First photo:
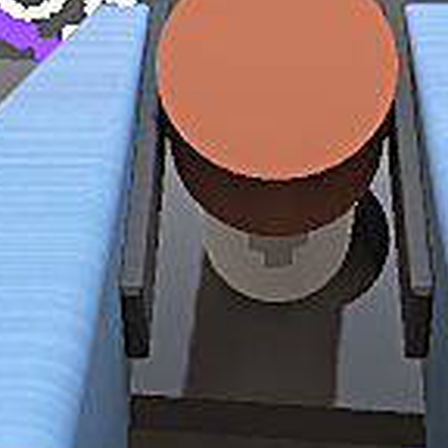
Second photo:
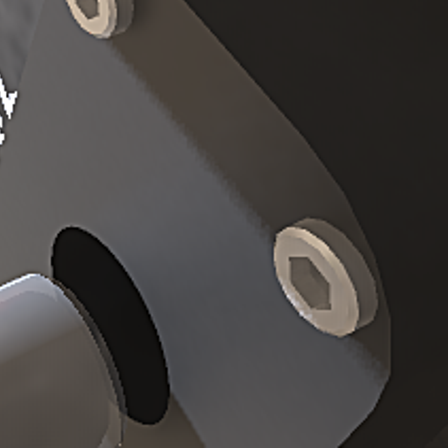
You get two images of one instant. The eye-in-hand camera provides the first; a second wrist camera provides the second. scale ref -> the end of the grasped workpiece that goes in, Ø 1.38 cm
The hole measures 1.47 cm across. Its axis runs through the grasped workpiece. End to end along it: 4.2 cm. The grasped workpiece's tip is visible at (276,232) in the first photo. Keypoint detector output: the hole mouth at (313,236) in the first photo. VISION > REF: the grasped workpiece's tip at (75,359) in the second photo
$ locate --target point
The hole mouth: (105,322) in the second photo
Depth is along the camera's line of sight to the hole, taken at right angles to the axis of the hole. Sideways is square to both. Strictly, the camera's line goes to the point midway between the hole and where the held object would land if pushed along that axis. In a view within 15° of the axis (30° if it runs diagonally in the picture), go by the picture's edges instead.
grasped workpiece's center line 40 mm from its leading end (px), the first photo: (276,74)
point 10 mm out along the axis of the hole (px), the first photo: (316,206)
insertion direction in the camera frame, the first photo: [0.00, 0.37, 0.93]
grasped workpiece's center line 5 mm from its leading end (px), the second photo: (22,385)
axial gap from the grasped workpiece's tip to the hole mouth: 0.0021 m
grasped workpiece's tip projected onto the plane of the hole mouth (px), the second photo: (98,348)
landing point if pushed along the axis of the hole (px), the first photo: (276,238)

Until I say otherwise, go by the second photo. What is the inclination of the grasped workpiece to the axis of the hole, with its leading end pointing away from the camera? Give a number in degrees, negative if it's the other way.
0

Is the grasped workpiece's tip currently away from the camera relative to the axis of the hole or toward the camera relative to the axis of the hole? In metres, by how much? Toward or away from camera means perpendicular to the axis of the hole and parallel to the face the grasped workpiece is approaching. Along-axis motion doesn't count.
away, 0.0033 m

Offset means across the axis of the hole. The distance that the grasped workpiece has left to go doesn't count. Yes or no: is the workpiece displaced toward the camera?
No

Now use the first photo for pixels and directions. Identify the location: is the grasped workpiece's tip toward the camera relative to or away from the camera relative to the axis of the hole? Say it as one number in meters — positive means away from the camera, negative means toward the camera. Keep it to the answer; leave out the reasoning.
-0.0003
